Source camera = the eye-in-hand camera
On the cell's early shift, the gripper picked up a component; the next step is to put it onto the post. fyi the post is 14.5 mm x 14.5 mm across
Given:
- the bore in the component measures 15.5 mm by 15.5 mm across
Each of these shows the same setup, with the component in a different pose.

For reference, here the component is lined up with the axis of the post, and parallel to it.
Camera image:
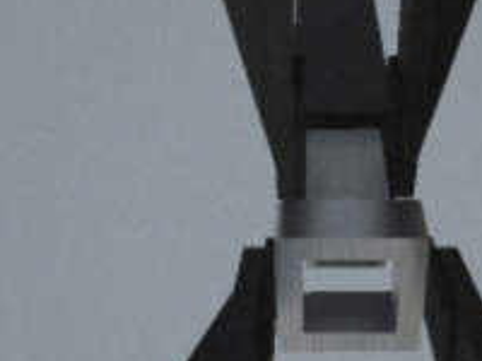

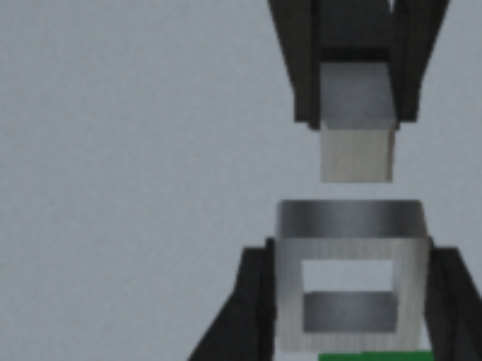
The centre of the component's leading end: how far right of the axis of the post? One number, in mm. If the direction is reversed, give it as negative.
-3.2
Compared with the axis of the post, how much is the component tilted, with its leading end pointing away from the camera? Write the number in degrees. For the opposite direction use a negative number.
0
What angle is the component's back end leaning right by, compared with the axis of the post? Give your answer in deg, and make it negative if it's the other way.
0
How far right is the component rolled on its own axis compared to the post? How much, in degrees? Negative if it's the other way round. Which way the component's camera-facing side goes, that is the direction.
0
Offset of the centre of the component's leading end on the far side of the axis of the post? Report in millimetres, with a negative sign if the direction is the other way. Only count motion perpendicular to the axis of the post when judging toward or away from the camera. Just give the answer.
3.0
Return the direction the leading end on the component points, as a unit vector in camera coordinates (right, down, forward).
[-0.01, -0.59, 0.81]

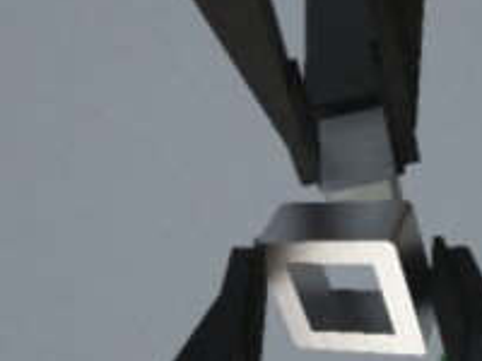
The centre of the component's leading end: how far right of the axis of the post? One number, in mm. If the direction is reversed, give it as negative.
-1.6
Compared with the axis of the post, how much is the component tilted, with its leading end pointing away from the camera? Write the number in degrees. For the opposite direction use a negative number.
-3
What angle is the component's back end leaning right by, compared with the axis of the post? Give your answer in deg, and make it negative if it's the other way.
-21
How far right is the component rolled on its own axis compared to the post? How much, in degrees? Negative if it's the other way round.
-2
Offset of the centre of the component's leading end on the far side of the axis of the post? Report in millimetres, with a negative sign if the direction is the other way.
-6.3
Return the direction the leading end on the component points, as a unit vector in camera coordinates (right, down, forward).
[0.34, -0.63, 0.70]

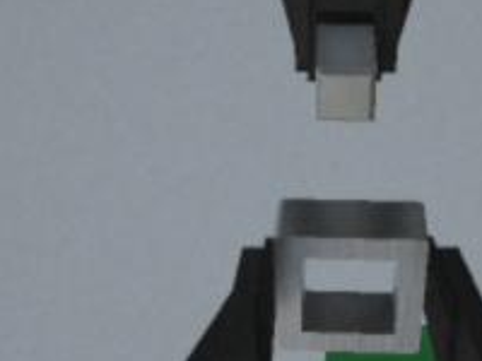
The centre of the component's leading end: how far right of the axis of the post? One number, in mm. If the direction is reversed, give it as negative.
0.0
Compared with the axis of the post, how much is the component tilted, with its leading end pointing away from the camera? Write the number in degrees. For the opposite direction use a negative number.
0
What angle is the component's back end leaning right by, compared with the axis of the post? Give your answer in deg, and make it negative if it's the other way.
-1
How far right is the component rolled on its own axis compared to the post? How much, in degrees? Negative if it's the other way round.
0
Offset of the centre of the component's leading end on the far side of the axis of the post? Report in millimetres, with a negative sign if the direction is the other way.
-4.8
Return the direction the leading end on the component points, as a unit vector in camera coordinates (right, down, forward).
[0.04, -0.59, 0.81]

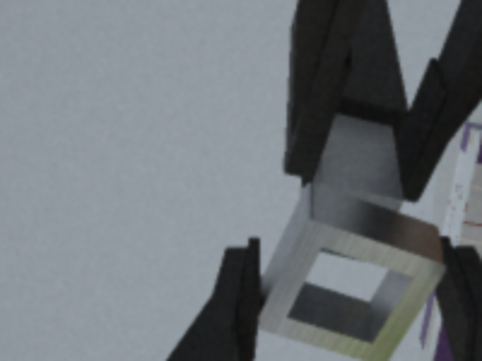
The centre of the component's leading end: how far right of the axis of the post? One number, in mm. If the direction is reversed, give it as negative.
-1.0
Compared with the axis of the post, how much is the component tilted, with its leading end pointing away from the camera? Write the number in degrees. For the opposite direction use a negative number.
1
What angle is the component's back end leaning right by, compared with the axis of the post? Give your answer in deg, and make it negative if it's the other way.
-1
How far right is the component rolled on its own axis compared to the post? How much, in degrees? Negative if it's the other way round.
6
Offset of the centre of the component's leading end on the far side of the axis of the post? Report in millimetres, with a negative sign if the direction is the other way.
3.0
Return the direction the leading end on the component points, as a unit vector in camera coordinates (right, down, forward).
[0.00, -0.58, 0.81]

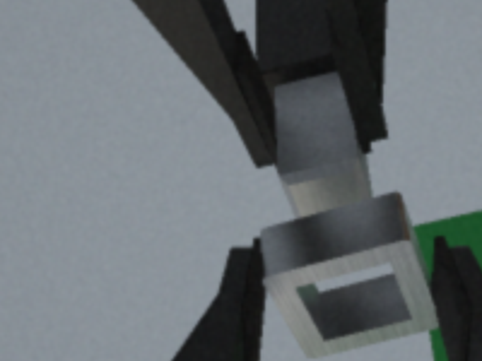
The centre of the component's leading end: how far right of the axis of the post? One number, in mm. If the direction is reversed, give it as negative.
2.5
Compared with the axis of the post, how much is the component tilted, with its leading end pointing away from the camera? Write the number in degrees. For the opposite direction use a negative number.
0
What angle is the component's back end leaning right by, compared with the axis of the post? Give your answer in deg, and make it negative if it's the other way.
1
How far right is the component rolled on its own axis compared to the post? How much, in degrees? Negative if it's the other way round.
-3
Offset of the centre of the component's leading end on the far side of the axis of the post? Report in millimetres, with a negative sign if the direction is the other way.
1.7
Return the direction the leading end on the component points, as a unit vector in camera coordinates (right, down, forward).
[-0.08, -0.73, 0.68]

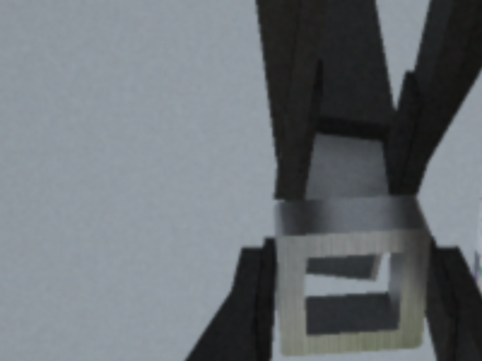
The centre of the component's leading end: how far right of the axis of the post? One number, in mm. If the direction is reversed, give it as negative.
0.3
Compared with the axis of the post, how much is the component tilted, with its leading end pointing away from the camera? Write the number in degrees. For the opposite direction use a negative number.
3
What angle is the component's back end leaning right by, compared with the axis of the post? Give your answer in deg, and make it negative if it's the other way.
5
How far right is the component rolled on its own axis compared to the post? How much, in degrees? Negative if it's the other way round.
-8
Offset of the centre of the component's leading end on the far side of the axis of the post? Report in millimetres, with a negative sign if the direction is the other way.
0.1
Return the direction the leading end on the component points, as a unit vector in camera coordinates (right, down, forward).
[-0.10, -0.53, 0.84]

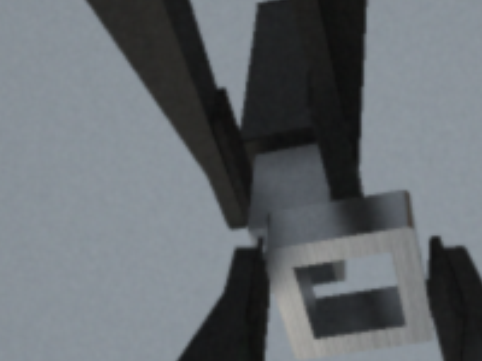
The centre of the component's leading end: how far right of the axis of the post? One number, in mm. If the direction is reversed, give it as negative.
9.1
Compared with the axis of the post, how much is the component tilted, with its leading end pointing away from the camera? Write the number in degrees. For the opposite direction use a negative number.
0
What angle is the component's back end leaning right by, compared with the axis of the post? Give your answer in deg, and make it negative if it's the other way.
-2
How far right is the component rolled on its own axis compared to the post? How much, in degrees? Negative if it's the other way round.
0
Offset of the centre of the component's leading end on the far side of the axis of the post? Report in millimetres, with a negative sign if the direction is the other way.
-2.1
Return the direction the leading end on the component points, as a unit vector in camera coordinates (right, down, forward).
[0.02, -0.58, 0.81]
